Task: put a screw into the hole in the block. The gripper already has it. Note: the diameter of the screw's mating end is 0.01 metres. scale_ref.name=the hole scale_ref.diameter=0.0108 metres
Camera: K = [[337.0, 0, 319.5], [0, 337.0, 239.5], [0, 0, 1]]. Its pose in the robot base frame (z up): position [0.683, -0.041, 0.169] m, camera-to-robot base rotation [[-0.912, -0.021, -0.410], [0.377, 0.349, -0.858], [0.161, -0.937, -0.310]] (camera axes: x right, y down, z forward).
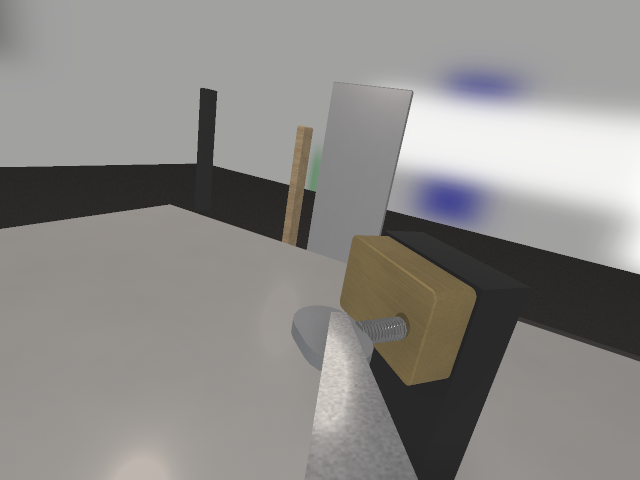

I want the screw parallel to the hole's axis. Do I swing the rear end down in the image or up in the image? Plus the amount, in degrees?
1° up
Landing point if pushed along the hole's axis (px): (401, 327)
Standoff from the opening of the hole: 0.7 mm
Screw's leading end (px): (399, 328)
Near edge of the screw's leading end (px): (407, 327)
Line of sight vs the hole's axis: 53°
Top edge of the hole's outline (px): (399, 312)
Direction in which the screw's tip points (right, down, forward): [0.90, 0.01, 0.44]
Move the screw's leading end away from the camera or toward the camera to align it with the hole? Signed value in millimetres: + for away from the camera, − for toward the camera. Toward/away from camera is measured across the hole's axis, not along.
-0.8
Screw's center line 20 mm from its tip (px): (361, 333)
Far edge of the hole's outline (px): (394, 325)
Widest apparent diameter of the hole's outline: 26 px
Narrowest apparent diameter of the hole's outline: 15 px
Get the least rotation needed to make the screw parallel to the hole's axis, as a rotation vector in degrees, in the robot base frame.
[0, 0, -2]
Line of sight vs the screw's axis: 52°
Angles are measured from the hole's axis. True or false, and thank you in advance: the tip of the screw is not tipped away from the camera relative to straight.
False
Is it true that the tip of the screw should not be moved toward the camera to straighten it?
No
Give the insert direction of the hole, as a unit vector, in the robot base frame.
[-1.00, 0.00, 0.00]
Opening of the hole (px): (401, 325)
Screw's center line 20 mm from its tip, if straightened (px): (360, 332)
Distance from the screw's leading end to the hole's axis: 1.4 mm
